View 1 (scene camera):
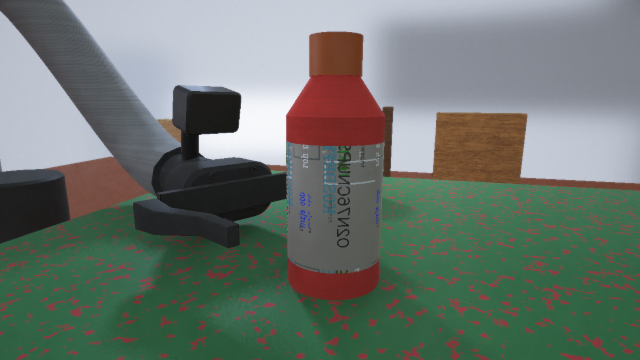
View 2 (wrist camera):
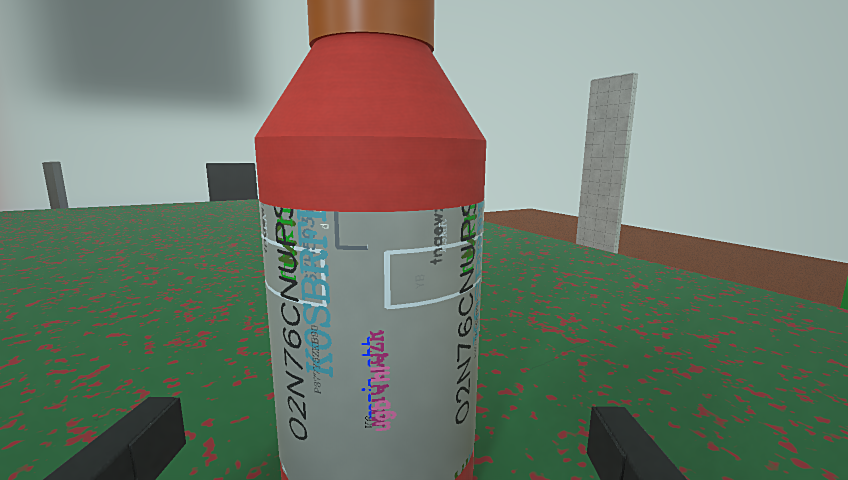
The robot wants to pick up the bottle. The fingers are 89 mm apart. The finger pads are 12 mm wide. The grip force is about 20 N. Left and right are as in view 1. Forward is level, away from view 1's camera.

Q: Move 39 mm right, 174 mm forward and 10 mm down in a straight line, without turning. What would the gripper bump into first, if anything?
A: The cylinder
